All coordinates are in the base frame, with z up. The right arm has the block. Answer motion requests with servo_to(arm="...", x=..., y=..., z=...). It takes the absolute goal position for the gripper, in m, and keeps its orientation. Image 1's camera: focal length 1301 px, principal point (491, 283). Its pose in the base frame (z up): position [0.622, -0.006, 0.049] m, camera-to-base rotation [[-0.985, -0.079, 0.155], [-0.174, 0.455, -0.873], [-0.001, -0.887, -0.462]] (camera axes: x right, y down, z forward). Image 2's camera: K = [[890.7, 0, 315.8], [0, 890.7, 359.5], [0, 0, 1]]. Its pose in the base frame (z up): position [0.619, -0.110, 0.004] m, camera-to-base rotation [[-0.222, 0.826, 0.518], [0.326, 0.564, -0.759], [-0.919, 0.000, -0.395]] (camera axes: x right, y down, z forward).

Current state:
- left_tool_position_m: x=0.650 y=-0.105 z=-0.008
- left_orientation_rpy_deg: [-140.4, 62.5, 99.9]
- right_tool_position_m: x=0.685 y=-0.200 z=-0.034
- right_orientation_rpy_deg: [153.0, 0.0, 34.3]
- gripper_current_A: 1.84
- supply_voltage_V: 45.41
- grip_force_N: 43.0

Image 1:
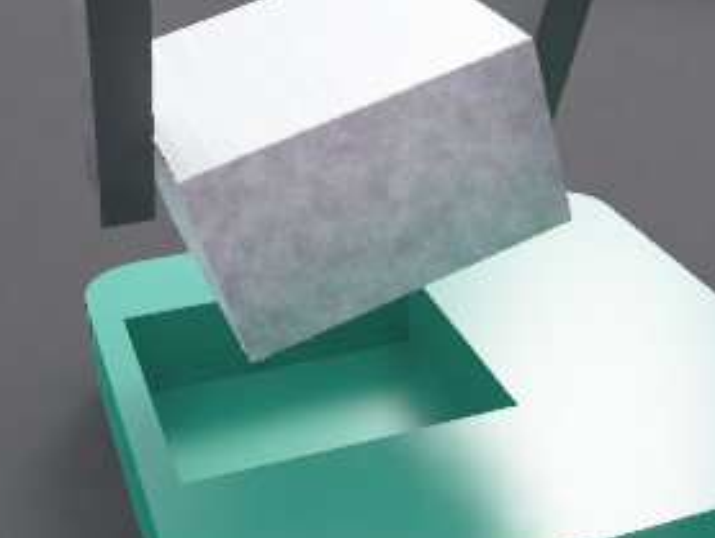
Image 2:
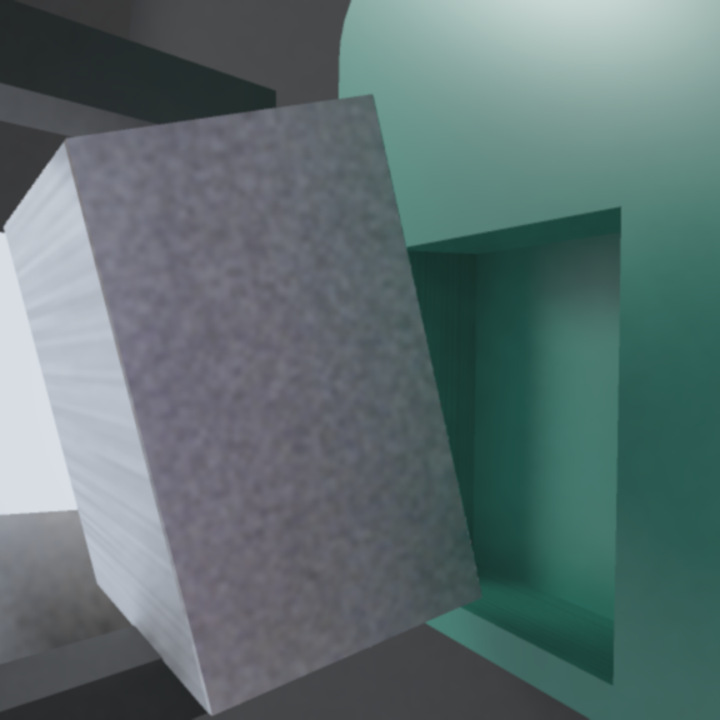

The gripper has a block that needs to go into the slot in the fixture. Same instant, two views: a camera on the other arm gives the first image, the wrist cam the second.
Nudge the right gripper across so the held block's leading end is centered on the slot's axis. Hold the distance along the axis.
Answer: servo_to(arm="right", x=0.694, y=-0.194, z=-0.034)
